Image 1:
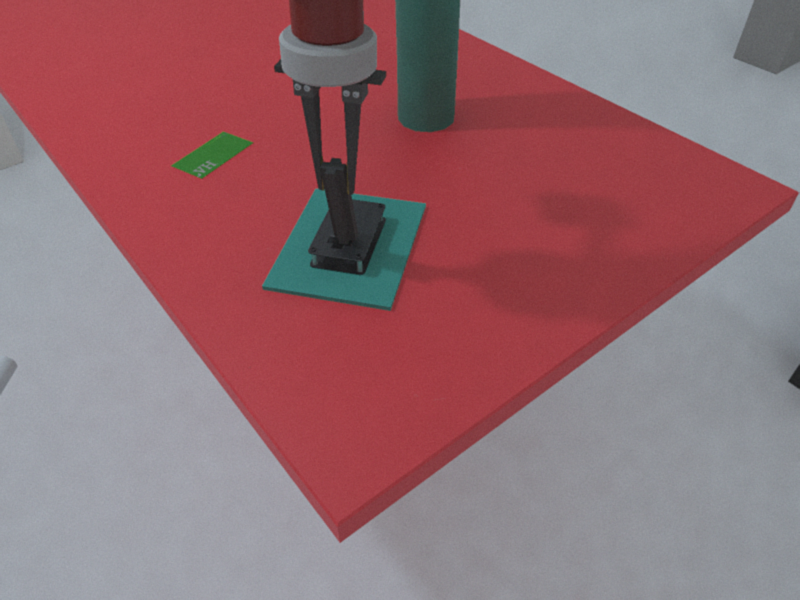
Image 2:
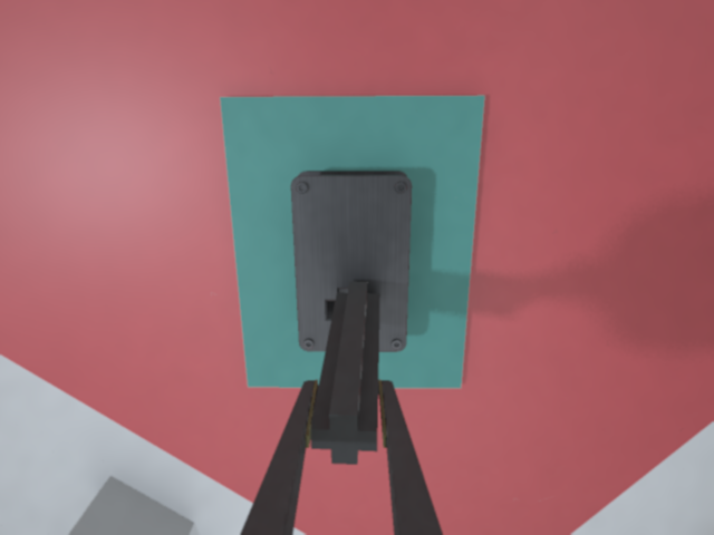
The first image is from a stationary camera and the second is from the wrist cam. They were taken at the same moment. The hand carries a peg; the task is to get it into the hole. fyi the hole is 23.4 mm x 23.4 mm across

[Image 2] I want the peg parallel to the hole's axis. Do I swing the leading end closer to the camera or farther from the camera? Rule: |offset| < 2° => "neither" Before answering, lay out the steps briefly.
Leading end at (358, 300)
50 mm back along its center line: (352, 362)
If it were straight, that would be at (356, 349)
The difference has a component of 13.4 px farther from the camera
At about 2.16 px/mm, that's 13.4 / 2.16 = 6.2 mm
Its tail end leans asin(6.2 / 50) = 7° that way, so its leading end points closer to the camera
So: Farther
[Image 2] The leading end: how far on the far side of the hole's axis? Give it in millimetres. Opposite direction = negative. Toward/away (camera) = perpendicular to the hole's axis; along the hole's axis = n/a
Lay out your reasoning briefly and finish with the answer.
Image 2: leading end at (358, 300), hole at (349, 310)
Image 1: leading end at (346, 236), hole at (340, 240)
Let g be the gap along the axis, d the offset away from image 2's camera, and s the offset to the right in image 2
s ≈ 4.5 mm
In image 2 it looks -5.3 mm out along the axis: 0.42 g + 0.91 d - 0.02 s = -5.3
In image 1 it looks 3.9 mm out along the axis: 0.77 g - 0.59 d - 0.26 s = 3.9
Solving: g = 1.6 mm, d = -6.5 mm
So: -6.5
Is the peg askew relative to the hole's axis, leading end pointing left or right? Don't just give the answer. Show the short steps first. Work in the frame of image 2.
Leading end at (358, 300)
50 mm back along its center line: (352, 362)
If it were straight, that would be at (356, 349)
The difference has a component of 3.9 px left
At about 2.45 px/mm, that's 3.9 / 2.45 = 1.6 mm
Its tail end leans asin(1.6 / 50) = 2° that way, so its leading end points right
So: Right
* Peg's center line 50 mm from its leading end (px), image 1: (339, 199)
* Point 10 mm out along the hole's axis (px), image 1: (339, 232)
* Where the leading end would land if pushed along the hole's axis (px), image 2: (358, 299)
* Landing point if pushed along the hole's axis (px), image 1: (346, 237)
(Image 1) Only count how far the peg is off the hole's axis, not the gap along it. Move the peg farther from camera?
No
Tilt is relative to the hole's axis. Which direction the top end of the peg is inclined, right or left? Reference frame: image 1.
It is inclined to the left.
